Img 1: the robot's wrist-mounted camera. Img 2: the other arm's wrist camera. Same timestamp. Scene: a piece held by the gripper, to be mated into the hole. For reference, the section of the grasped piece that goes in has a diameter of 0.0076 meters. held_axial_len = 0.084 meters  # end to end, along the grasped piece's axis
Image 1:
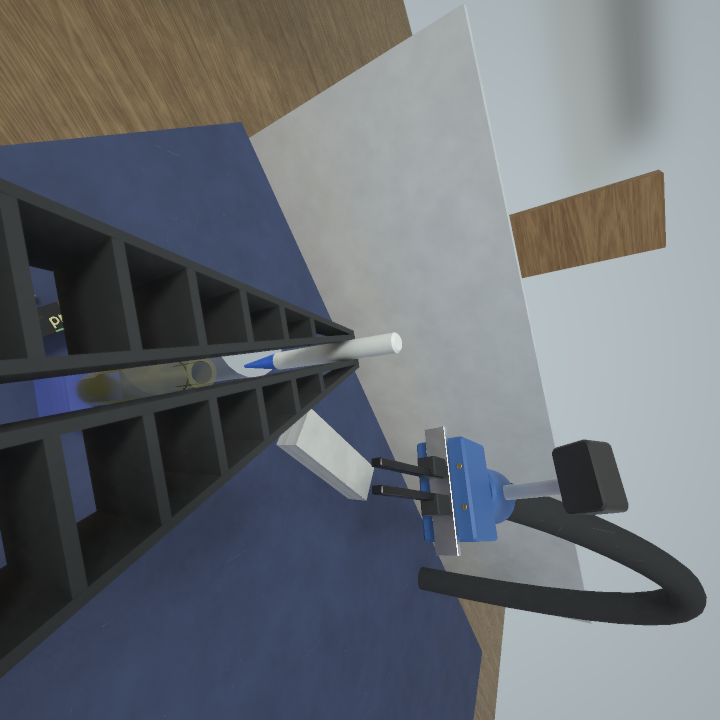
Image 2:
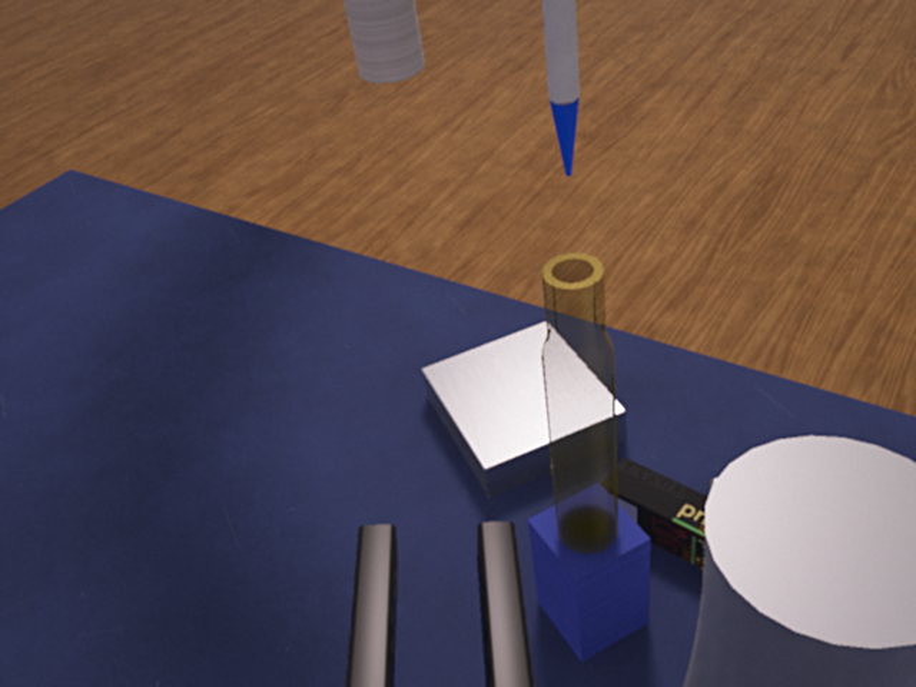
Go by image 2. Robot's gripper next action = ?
It's lined up and straight, so slide it straight in.
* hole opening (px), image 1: [201, 372]
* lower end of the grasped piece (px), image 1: [245, 366]
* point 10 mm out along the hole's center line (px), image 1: [213, 370]
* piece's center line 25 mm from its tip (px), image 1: [282, 360]
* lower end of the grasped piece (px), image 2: [568, 175]
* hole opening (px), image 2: [572, 270]
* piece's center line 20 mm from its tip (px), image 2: [564, 106]
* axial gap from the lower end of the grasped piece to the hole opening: 32.7 mm
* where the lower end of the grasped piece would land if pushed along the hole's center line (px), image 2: [574, 272]
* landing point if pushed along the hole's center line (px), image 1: [203, 372]
